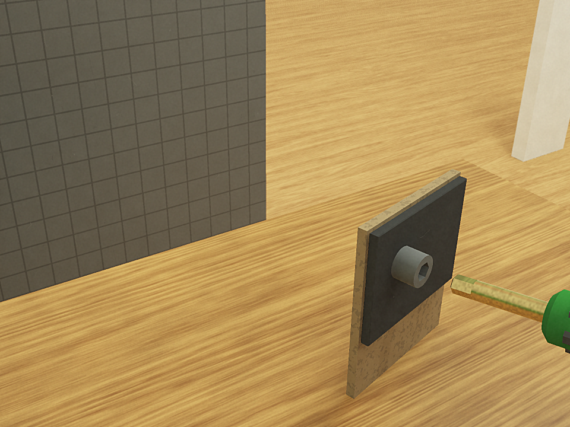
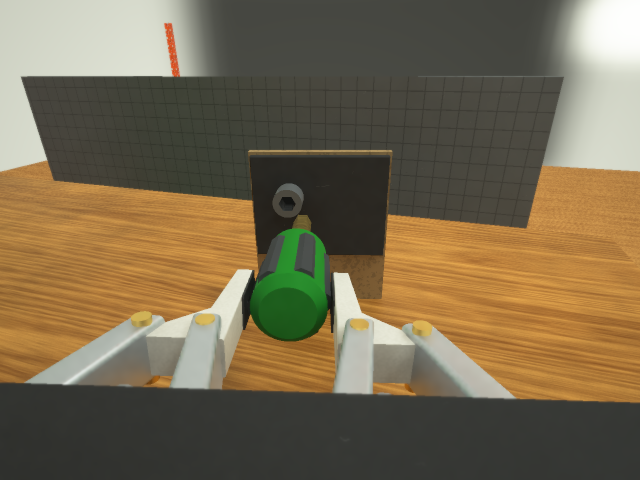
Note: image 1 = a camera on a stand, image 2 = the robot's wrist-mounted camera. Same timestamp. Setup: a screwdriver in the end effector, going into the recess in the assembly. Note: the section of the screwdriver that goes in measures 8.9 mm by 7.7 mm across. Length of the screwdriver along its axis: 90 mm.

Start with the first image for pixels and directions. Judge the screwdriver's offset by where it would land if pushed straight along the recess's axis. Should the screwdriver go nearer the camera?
Yes
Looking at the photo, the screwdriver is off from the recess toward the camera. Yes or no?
No
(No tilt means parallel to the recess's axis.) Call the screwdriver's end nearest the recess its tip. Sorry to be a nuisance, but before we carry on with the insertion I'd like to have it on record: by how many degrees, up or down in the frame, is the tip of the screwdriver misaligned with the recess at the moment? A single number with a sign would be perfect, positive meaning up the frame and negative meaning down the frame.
-6°
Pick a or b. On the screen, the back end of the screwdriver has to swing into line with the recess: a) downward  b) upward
a
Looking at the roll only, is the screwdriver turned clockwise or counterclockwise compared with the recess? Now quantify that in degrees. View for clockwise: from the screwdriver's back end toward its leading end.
2° clockwise
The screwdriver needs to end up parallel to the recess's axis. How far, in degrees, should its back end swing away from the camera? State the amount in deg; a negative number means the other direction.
1
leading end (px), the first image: (454,283)
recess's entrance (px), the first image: (423,271)
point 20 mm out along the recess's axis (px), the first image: (463,289)
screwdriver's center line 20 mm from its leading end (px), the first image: (496,297)
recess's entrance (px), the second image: (287,204)
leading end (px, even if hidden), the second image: (302,221)
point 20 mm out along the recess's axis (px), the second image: (282,218)
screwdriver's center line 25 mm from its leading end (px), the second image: (300,238)
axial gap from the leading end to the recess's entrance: 11.2 mm
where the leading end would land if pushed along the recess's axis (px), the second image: (304,213)
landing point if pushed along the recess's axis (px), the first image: (432,273)
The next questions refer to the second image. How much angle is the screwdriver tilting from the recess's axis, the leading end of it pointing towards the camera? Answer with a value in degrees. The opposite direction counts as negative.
-6
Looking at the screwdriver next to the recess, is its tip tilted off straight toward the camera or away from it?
Its tip is tilted off away from the camera.
